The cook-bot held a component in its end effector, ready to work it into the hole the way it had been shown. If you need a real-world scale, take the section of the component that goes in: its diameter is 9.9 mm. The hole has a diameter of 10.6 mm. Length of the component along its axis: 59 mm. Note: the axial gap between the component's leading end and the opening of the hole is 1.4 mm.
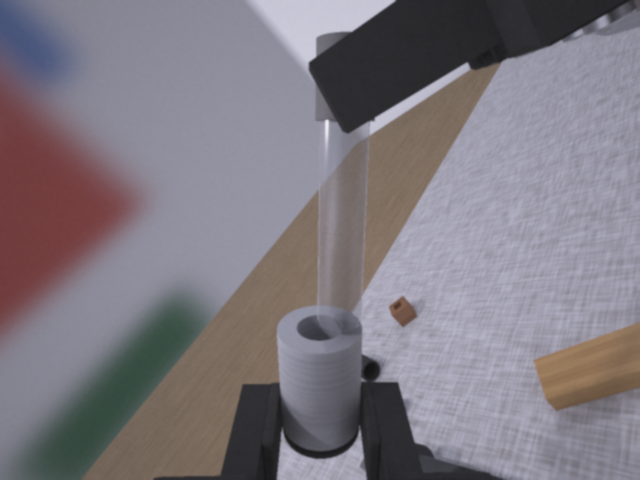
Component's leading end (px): (339, 322)
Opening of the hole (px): (319, 327)
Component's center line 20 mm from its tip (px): (341, 237)
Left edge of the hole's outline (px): (296, 327)
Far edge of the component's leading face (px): (338, 314)
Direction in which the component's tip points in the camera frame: [-0.01, 0.97, 0.26]
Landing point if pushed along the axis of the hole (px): (339, 328)
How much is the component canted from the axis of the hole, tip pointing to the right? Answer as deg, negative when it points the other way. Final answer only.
-1
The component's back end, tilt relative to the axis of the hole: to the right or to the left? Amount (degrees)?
1 deg right
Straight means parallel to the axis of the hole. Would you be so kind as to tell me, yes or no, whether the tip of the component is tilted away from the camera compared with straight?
No
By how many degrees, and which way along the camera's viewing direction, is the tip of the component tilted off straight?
6° toward the camera
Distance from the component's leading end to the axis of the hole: 4.5 mm
